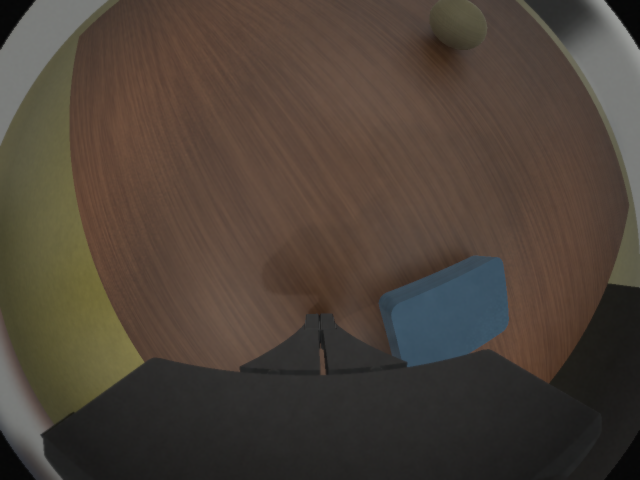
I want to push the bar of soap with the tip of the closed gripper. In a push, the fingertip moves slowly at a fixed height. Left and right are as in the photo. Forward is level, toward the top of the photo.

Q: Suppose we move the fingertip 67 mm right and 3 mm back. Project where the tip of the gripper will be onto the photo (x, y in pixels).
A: (414, 321)

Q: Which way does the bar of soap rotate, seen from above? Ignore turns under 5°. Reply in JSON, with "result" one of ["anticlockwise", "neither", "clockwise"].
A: {"result": "neither"}

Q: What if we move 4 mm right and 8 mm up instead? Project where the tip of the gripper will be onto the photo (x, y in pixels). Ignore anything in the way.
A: (326, 327)
